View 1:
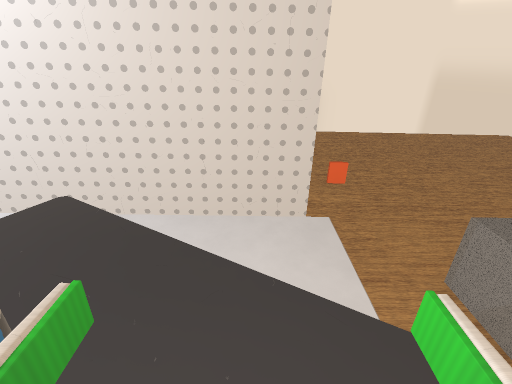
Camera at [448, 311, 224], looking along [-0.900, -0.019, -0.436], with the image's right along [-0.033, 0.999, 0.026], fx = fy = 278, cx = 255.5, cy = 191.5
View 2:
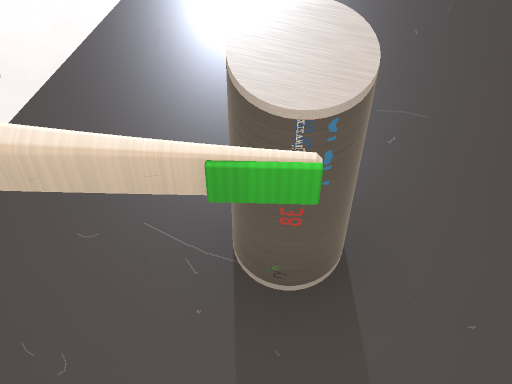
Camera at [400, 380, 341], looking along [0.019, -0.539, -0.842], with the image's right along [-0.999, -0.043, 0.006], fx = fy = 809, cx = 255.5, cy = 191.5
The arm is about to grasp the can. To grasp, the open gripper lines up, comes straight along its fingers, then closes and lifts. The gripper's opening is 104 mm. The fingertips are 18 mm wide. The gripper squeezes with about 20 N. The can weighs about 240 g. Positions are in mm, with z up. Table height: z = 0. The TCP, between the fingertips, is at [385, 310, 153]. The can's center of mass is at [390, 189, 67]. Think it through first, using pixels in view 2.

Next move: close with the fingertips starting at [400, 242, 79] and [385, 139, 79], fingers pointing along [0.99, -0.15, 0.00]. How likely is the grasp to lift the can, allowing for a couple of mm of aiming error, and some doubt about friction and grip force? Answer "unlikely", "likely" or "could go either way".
Open fingertips: [267, 261] and [311, 51]
Their height above the table: 79 mm
Way in: clear.
The fingers overlap it by 28 mm from their tips.
Width at the pads: 52 mm
Once gripped, the pads press on it head-on.
Weight: about 240 g
Center of mass: [294, 161]
The pads can hold that.
Answer: likely
